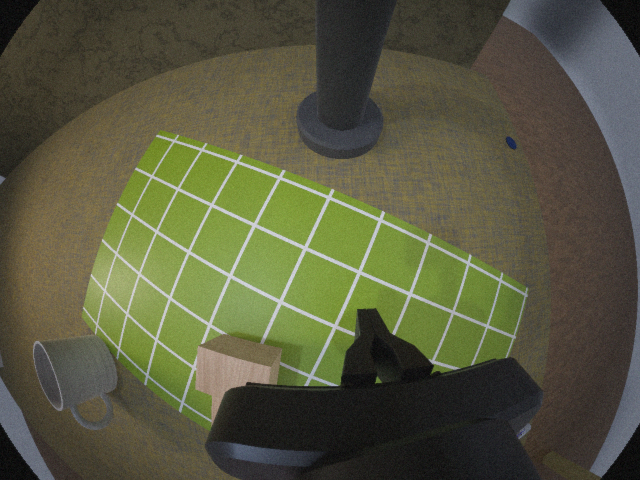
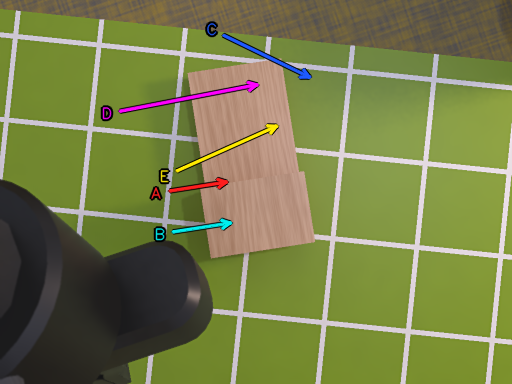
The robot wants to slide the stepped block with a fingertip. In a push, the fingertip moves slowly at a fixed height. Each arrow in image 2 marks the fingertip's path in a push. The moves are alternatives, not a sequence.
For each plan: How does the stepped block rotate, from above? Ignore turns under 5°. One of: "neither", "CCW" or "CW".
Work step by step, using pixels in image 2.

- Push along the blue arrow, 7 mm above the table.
Center of mass: (252, 180)
Path: (223, 35) to (309, 77)
Looking along the push, its line passes 71 mm left of the center of mass.
Pushing on the left turns it clockwise.
Answer: CW

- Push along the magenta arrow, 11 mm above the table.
Center of mass: (252, 180)
Path: (120, 111) to (256, 84)
Looking along the push, its line passes 55 mm left of the center of mass.
Pushing on the left turns it clockwise.
Answer: CW
